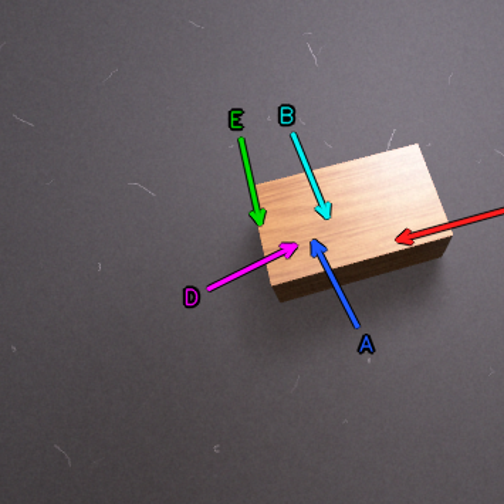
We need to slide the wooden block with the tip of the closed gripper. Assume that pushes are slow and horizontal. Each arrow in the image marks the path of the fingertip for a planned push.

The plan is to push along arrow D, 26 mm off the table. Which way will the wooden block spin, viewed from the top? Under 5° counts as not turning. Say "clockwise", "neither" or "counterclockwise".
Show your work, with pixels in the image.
The push goes from [208, 288] to [294, 245].
In the image, it goes mostly right.
The center of mass is at [349, 223]. Projected to the push's height, it's at [349, 217].
The push's line passes through the center of mass.
Pushing right, through the center of mass, slides it with almost no turn.
Answer: neither
